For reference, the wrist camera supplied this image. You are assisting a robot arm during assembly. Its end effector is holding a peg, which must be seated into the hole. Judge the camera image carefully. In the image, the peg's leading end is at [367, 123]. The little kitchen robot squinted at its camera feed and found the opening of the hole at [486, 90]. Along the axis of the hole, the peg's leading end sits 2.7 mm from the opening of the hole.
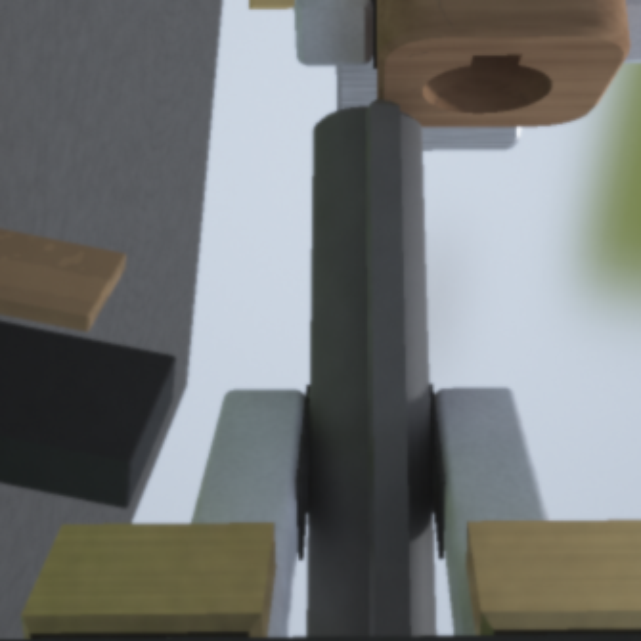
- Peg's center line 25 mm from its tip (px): [368, 290]
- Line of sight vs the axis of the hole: 67°
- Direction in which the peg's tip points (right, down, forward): [-0.01, -0.94, 0.33]
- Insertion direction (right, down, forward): [-0.01, -0.94, 0.33]
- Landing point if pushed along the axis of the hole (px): [367, 106]
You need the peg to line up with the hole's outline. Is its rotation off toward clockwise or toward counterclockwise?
It's off toward clockwise.
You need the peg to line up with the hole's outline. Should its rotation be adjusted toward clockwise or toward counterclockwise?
It should be adjusted toward counterclockwise.
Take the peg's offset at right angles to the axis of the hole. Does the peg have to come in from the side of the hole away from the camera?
Yes
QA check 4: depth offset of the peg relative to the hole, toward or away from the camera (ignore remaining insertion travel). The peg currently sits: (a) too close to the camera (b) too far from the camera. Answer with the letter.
b
